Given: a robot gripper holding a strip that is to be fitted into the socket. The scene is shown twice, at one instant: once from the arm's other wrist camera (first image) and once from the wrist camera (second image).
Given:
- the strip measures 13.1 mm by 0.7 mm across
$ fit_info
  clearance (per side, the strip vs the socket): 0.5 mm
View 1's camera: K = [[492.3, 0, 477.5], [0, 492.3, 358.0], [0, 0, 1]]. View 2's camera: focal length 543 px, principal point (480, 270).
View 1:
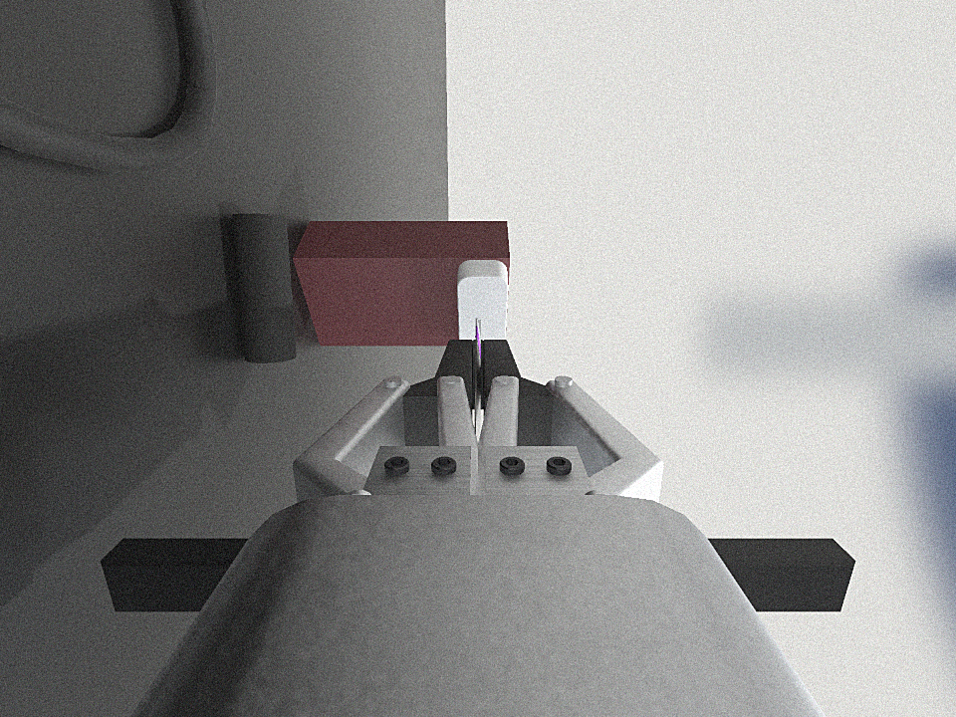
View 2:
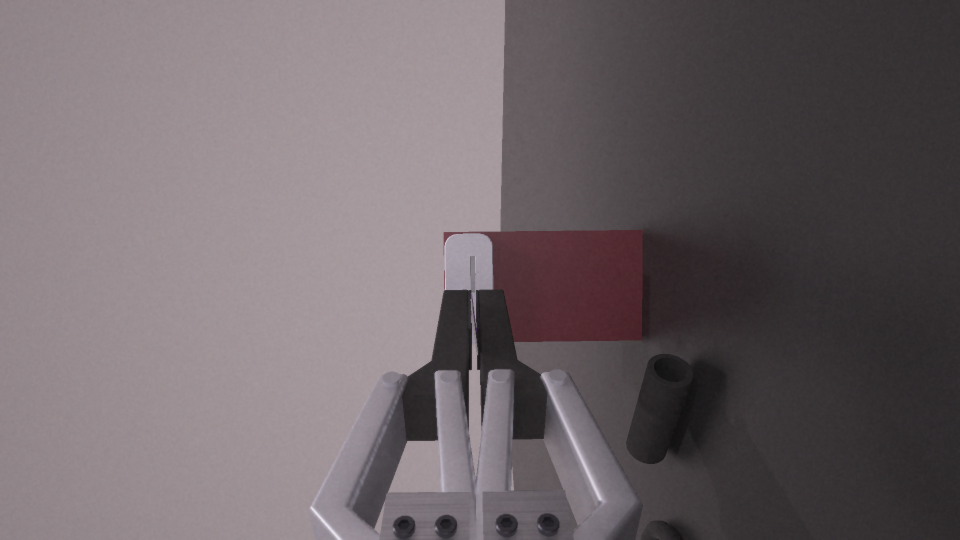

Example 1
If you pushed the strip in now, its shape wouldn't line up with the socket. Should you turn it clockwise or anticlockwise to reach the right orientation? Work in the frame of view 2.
Turn it clockwise.
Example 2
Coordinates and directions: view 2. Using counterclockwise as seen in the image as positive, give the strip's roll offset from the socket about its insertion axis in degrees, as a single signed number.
6
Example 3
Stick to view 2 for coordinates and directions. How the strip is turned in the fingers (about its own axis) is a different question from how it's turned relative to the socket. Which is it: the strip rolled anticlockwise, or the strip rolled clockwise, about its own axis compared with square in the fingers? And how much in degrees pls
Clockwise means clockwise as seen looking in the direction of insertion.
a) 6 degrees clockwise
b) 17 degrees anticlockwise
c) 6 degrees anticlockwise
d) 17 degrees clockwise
c
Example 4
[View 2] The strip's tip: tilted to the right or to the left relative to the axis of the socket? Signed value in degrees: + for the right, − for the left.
0
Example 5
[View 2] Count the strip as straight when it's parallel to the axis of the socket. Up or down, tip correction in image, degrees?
Up 2°
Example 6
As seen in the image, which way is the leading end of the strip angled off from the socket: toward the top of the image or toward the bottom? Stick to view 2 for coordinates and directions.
bottom
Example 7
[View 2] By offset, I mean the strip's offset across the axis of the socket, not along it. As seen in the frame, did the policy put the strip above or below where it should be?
Below
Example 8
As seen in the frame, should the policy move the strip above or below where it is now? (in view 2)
Above
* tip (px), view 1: (478, 331)
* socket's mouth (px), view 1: (478, 333)
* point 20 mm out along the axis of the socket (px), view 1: (478, 369)
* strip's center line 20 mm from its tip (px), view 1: (478, 371)
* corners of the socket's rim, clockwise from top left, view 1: (476, 320), (480, 320), (480, 345), (476, 345)
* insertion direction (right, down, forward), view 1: [0.00, -0.71, 0.70]
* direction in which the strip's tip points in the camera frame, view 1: [0.01, -0.73, 0.68]
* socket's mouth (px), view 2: (473, 274)
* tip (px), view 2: (473, 311)
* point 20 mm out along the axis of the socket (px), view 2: (473, 278)
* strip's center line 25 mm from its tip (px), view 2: (473, 319)
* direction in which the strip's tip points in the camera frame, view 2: [-0.02, -0.03, 1.00]
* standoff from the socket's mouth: 12.7 mm
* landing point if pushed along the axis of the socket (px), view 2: (473, 306)
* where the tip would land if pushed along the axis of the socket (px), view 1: (478, 309)
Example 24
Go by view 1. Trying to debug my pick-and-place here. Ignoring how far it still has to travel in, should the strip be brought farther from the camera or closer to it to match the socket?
Farther
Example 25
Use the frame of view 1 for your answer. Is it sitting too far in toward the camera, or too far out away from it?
Too far in toward the camera
